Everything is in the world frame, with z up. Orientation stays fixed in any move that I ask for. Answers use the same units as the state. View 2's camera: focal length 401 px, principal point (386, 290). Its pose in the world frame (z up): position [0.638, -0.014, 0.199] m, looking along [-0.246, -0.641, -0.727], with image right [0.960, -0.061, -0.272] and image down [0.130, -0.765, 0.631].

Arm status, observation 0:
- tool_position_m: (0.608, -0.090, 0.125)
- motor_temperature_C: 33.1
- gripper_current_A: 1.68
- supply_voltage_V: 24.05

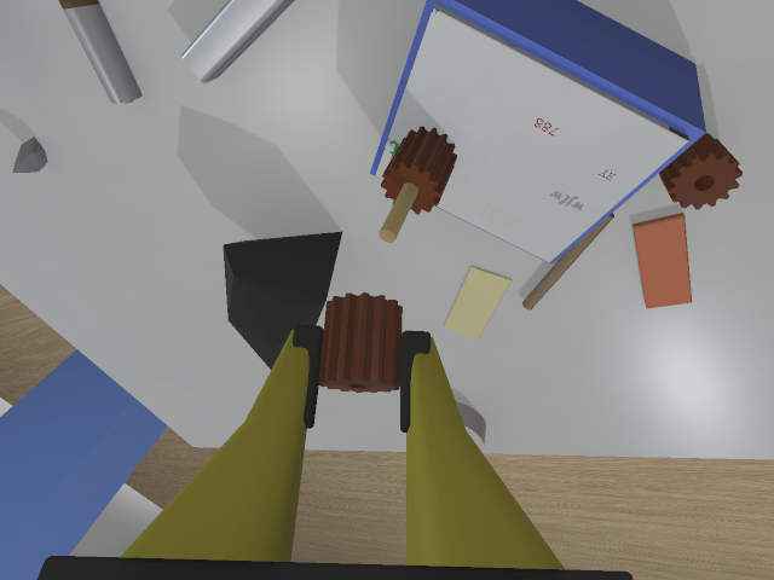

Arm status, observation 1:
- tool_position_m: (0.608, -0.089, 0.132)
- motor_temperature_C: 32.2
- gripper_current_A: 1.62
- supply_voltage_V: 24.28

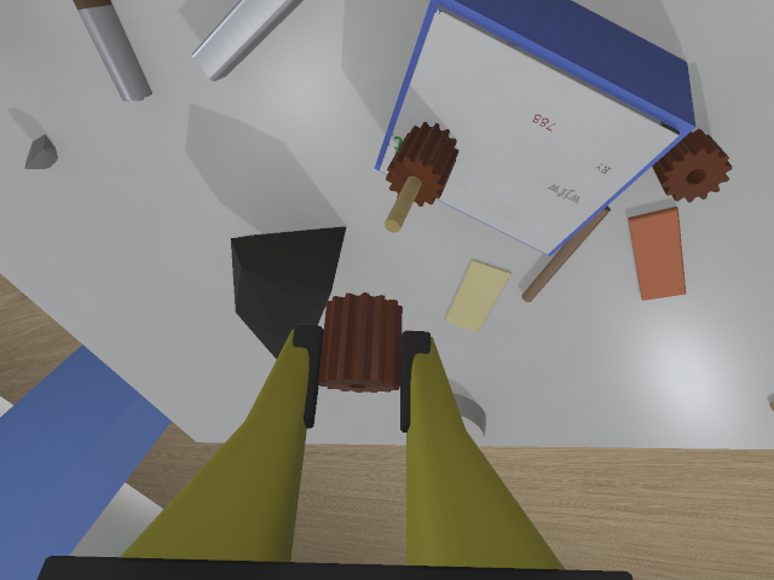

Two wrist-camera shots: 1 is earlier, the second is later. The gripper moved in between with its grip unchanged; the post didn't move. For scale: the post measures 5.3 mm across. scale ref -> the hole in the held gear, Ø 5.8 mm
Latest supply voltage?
24.28 V
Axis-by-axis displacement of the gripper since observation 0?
(0.000, 0.001, 0.007)
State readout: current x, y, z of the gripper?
(0.608, -0.089, 0.132)
